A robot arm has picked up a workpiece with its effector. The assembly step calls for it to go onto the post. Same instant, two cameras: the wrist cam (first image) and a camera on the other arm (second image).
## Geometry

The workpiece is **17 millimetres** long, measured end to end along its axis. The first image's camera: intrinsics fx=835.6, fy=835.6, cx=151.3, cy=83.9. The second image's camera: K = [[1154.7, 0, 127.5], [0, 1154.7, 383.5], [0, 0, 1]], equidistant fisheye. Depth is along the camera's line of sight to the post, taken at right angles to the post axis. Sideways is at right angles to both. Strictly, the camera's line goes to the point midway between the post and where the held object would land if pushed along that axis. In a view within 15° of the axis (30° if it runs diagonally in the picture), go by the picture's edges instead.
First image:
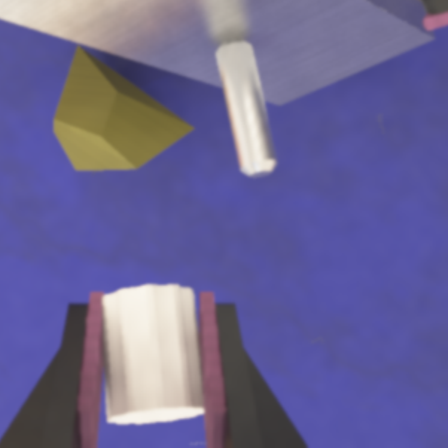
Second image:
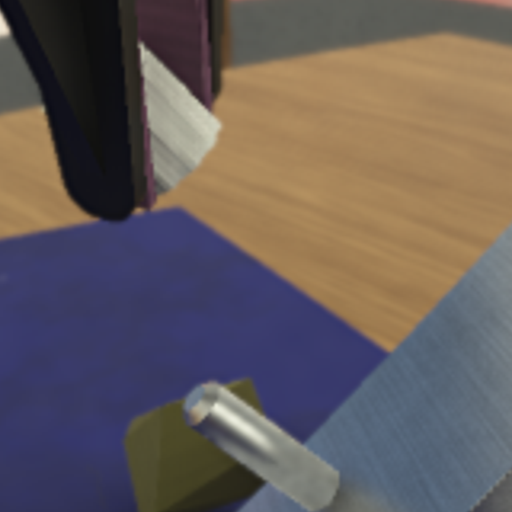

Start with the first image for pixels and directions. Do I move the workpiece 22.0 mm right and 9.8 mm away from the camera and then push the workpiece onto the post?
No. Swing the workpiece's rear end 3° right and 6° away from the camera, pivoting on its leading end. Then make that move, and push it straight on.
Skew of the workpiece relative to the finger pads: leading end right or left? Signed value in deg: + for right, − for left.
-5
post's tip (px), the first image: [260, 173]
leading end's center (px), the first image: [147, 297]
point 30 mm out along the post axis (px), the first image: [300, 353]
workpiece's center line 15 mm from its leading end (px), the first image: [156, 400]
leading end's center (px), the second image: [177, 160]
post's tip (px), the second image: [194, 397]
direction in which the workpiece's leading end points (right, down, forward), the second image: [0.68, 0.61, 0.41]
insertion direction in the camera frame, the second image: [0.76, 0.54, 0.37]
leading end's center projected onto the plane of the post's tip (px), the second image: [281, 245]
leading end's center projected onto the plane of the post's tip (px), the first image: [129, 182]
